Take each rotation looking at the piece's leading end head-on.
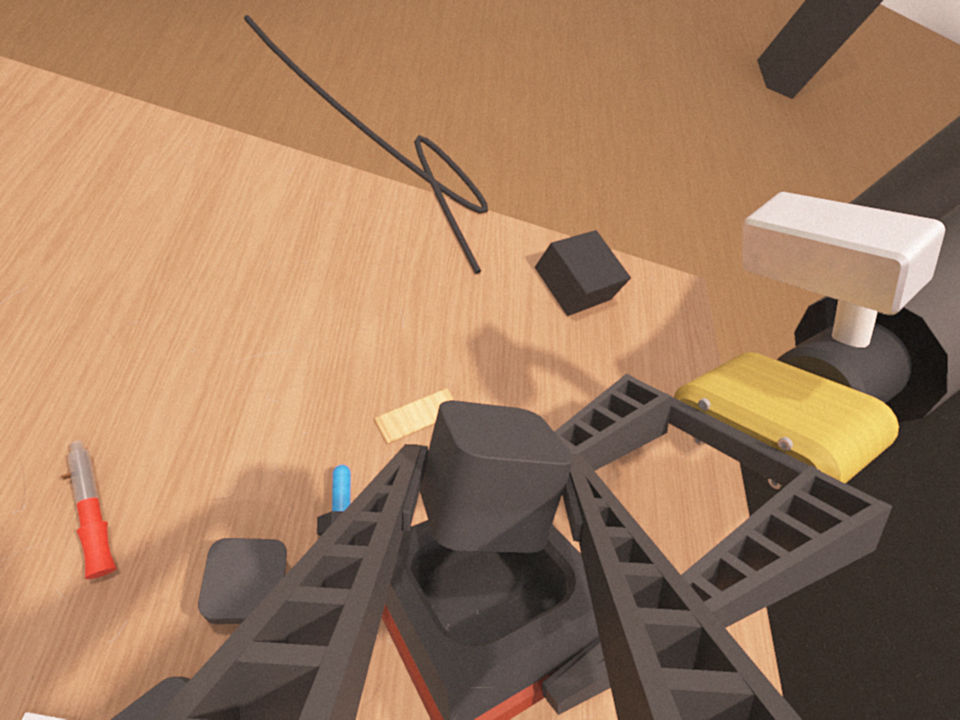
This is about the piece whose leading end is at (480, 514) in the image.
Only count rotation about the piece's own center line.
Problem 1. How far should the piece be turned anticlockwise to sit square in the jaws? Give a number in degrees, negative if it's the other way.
17
